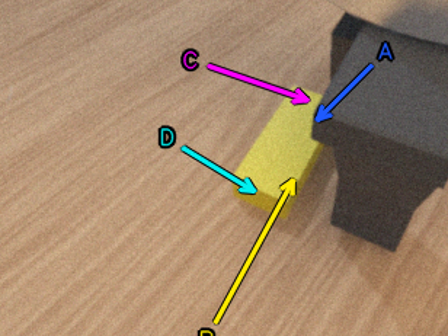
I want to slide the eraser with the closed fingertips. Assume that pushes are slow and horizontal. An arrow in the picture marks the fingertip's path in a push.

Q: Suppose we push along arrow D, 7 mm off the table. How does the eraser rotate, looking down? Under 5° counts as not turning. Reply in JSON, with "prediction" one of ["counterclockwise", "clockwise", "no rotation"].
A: {"prediction": "counterclockwise"}
